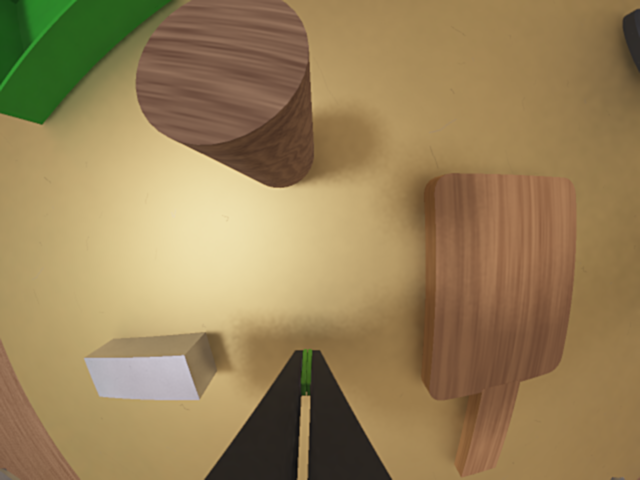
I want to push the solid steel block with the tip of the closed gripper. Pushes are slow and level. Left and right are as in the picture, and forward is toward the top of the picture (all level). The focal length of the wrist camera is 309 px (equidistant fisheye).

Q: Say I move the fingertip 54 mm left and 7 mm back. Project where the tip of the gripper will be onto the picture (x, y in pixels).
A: [198, 362]

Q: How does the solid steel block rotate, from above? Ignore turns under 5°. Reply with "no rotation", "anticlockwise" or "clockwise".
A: no rotation

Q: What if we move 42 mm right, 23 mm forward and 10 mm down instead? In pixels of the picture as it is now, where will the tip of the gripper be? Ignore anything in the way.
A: [396, 300]

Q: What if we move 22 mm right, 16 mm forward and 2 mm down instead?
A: [355, 321]
